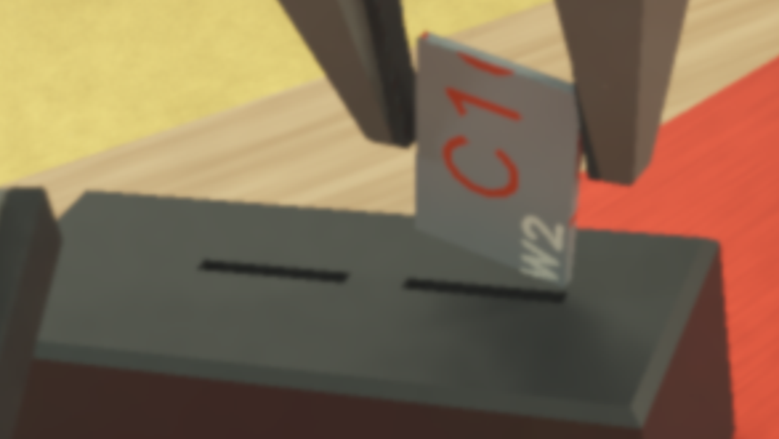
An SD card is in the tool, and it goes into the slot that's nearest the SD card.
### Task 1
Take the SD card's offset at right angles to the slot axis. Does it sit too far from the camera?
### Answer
Yes.
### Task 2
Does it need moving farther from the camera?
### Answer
No.
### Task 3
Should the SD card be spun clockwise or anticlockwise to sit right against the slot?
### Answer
anticlockwise
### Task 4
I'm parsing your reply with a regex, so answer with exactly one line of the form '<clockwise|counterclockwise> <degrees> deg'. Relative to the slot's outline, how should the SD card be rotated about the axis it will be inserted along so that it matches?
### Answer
counterclockwise 10 deg
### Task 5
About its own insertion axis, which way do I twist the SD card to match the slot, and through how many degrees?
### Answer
Counterclockwise, through 10 degrees.
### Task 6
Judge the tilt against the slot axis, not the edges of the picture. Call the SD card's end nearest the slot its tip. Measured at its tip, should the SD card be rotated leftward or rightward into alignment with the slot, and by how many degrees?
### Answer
Rightward, 10°
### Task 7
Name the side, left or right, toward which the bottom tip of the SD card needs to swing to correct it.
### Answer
right
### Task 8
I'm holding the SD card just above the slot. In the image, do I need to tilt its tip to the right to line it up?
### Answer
Yes
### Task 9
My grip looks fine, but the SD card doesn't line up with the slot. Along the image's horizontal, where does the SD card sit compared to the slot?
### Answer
To the right of it.
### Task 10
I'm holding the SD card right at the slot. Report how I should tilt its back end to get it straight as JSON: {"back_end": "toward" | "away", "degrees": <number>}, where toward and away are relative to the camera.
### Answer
{"back_end": "away", "degrees": 7}
